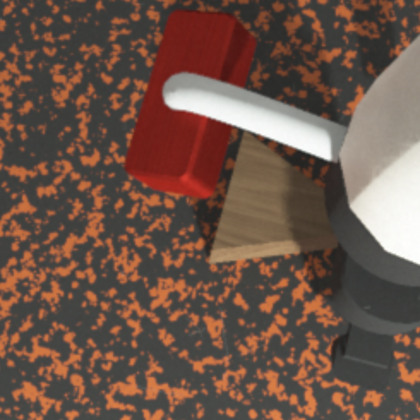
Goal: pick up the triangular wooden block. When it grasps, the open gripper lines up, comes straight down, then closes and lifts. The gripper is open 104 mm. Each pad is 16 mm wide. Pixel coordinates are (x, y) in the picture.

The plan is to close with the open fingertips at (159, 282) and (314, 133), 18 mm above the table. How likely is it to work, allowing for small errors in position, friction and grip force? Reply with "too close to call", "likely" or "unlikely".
too close to call
